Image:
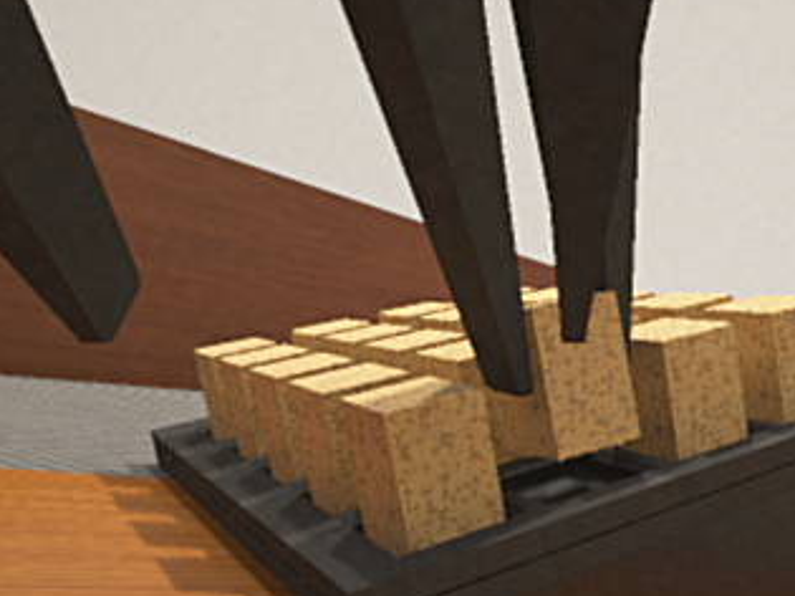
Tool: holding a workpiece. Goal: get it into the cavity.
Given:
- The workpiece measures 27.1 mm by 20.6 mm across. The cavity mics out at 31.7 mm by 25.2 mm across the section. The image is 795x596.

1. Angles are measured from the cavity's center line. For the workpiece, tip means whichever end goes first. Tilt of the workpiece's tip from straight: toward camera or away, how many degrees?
Toward, 5.3°
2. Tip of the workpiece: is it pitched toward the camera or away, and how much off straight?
Toward, 5.3°
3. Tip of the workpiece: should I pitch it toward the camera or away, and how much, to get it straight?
Away, 5.3°
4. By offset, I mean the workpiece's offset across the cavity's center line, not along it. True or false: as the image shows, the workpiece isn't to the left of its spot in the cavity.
True
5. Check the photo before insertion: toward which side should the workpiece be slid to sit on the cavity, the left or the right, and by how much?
The left, 2.2 mm
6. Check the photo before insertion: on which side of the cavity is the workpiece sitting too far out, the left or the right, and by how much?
The right, 2.2 mm
